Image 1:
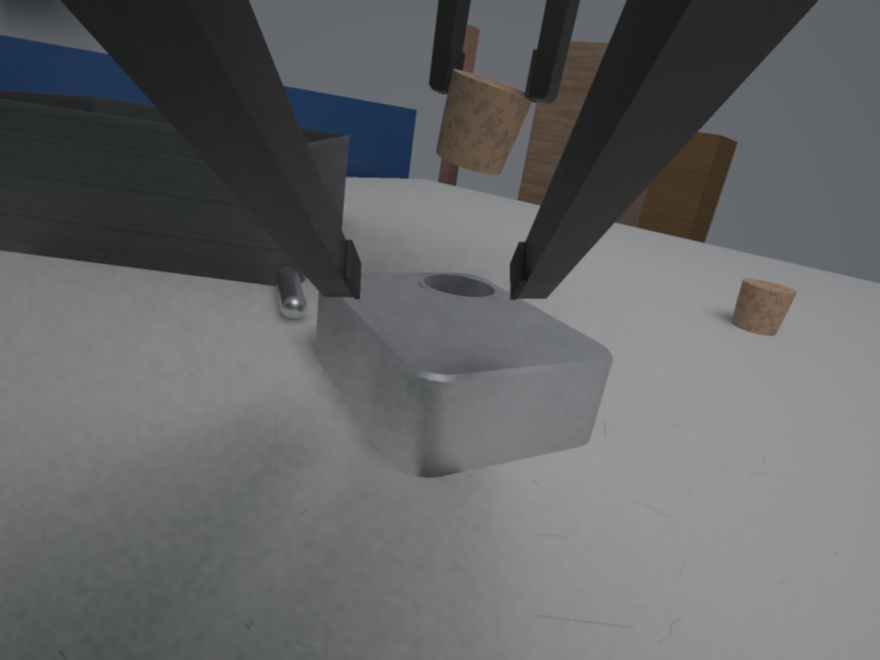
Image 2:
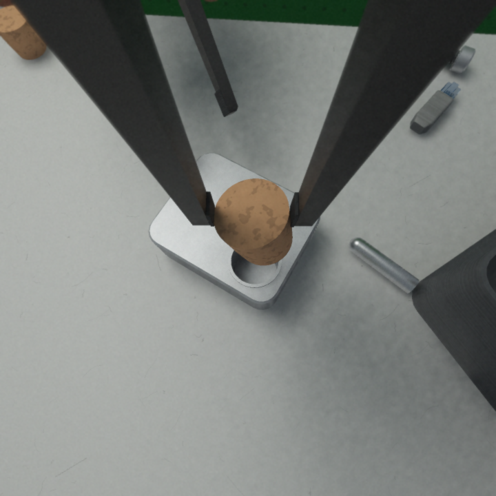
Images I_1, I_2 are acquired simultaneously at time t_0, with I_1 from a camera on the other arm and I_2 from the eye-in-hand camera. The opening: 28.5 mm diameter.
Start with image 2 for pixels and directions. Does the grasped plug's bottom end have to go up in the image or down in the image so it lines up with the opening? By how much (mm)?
up, 2.2 mm

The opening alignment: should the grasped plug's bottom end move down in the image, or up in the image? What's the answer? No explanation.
up

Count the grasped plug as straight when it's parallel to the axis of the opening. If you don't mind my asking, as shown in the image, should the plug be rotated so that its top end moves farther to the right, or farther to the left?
Its top end should move 12° farther to the right.

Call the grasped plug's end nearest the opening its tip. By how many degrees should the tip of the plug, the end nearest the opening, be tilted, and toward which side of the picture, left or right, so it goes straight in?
12° to the left

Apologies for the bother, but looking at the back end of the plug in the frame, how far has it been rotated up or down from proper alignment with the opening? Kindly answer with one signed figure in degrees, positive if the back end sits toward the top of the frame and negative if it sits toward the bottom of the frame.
+3°

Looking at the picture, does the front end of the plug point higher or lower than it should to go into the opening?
lower
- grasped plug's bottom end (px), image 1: (468, 161)
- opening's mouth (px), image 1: (459, 285)
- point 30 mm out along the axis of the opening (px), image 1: (472, 209)
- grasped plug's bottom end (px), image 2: (265, 239)
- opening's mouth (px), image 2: (254, 260)
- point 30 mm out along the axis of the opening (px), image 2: (253, 245)
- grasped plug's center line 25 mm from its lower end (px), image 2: (252, 215)
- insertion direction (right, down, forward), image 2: [0.02, 0.30, 0.95]
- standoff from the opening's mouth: 46.2 mm
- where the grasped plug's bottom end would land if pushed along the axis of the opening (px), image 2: (264, 264)
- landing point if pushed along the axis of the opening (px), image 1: (449, 280)
